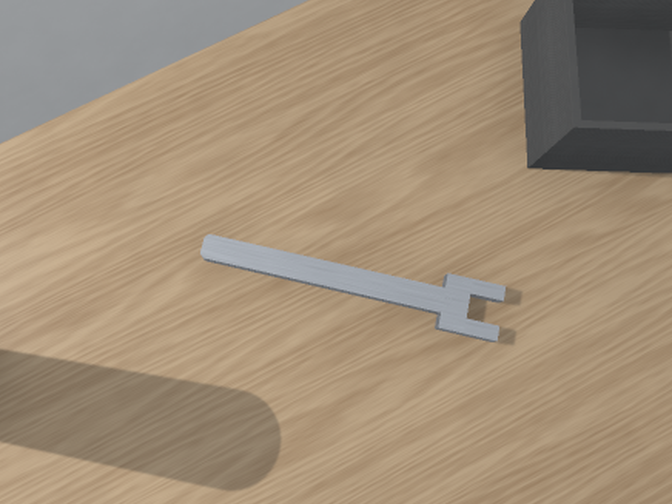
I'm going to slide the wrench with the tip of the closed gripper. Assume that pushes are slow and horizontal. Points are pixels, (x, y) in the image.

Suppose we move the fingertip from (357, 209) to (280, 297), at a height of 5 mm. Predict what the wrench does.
It slides, and turns counterclockwise by about 20° (seen from above).
